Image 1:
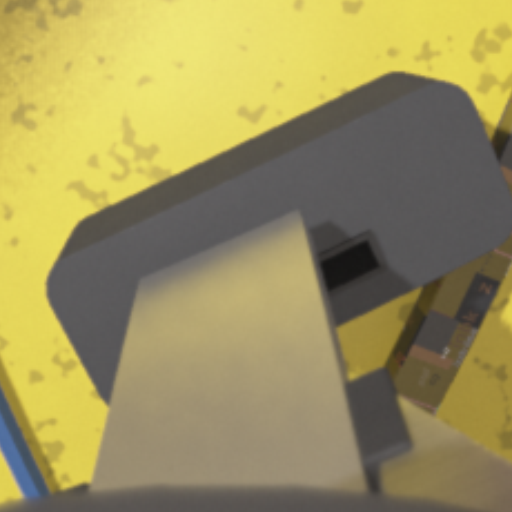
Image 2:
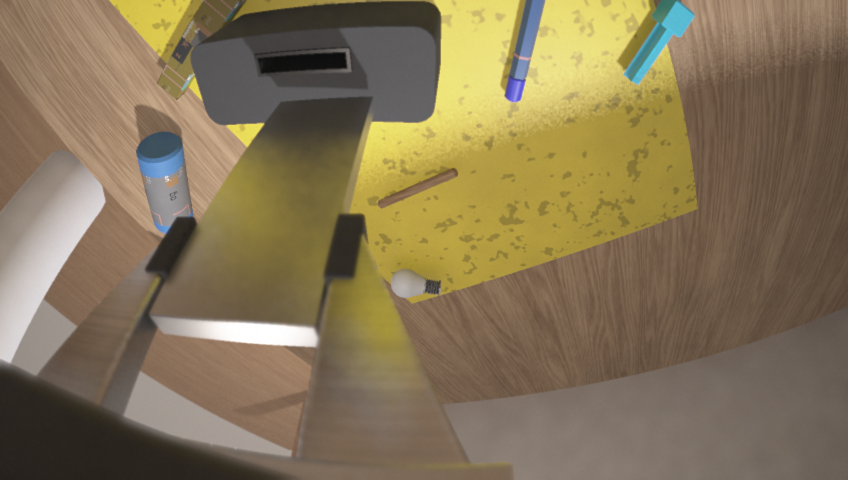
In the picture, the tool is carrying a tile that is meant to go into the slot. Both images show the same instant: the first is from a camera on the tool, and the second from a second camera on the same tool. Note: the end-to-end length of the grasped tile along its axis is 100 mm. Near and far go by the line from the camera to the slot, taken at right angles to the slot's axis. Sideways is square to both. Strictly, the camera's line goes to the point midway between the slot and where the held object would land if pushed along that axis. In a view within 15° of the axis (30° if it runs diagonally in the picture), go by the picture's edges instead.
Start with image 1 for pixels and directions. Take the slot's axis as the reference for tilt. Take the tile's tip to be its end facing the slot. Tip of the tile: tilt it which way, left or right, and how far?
4° to the left
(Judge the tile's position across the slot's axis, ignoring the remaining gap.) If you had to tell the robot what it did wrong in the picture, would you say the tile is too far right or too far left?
I'd say it's too far left.
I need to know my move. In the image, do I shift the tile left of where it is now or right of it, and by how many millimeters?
Right of it, 12.8 mm
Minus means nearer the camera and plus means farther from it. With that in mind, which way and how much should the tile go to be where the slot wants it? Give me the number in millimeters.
+13.6 mm
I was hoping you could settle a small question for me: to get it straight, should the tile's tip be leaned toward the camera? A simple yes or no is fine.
No
